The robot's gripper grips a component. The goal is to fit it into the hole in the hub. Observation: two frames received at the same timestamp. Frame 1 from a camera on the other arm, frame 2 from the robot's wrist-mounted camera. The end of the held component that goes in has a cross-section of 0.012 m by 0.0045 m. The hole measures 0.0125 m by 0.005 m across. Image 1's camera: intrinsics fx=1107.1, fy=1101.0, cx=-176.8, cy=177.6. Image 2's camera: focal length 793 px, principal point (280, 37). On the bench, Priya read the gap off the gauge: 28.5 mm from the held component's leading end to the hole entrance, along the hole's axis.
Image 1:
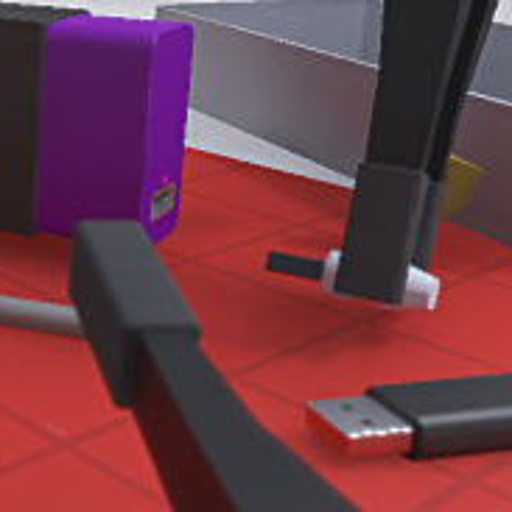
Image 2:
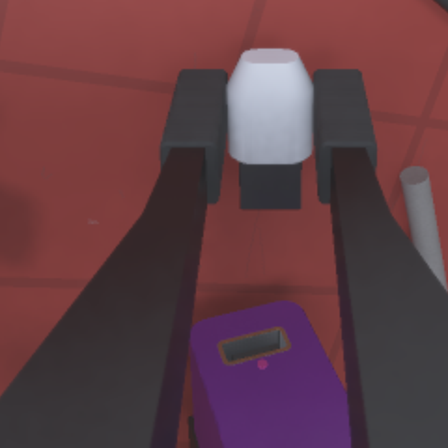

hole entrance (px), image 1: (162, 201)
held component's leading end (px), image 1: (273, 261)
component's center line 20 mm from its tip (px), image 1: (370, 281)
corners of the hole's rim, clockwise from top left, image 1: (153, 198), (173, 185), (171, 205), (151, 218)
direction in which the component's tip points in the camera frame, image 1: [-0.79, -0.17, 0.60]
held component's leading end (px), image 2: (270, 203)
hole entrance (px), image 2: (254, 345)
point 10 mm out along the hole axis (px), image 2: (253, 307)
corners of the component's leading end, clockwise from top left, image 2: (240, 196), (300, 196), (301, 210), (239, 210)
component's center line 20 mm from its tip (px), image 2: (270, 114)
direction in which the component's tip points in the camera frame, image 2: [0.00, 0.92, 0.40]
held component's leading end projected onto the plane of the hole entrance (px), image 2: (271, 315)
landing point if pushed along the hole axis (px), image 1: (150, 235)
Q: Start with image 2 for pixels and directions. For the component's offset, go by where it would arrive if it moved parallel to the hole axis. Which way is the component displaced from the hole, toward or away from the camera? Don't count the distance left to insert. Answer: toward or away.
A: away
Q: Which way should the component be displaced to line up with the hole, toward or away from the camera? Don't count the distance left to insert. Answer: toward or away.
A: toward
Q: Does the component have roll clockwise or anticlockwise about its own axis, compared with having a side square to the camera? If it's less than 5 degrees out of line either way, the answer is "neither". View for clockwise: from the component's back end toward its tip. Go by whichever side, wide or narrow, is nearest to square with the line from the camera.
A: neither
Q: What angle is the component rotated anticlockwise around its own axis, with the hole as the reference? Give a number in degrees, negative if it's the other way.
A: -19.0
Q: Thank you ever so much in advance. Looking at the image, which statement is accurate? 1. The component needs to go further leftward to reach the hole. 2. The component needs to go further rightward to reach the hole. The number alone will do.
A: 1
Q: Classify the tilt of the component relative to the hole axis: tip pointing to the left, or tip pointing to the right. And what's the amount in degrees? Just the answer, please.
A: 0.0 degrees
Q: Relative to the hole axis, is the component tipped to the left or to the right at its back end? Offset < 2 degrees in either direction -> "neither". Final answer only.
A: neither
